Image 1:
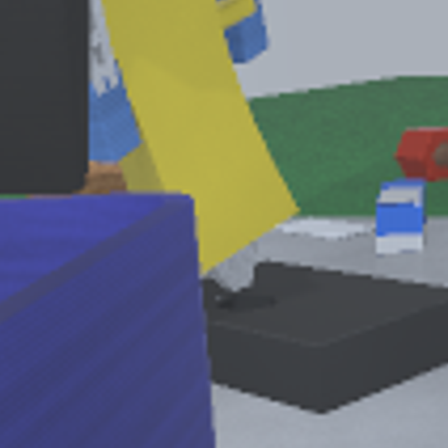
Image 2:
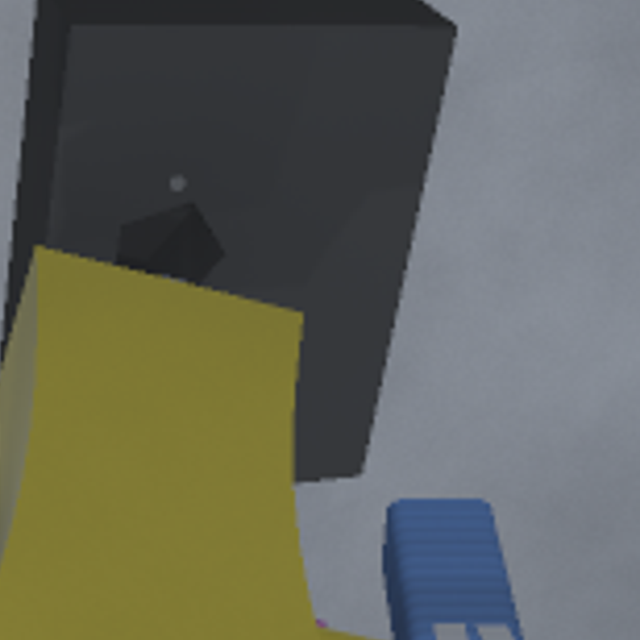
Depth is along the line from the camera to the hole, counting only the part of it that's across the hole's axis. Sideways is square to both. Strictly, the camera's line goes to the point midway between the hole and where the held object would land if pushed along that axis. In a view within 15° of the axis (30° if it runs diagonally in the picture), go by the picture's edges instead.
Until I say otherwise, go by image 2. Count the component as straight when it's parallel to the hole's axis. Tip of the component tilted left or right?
Right
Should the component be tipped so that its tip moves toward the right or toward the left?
Its tip should move toward the left.
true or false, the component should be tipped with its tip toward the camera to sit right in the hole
true
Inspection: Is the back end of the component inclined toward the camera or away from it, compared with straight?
The back end is inclined 11° toward the camera.
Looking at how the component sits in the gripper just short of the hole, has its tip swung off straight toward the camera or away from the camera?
Its tip has swung 11° away from the camera.
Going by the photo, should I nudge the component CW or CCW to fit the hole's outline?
Nudge it 8° CCW.
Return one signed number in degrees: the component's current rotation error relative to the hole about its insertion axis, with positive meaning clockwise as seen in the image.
8
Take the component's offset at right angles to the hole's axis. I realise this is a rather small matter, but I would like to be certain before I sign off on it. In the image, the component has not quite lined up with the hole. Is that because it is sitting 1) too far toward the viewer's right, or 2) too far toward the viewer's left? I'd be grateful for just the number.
2
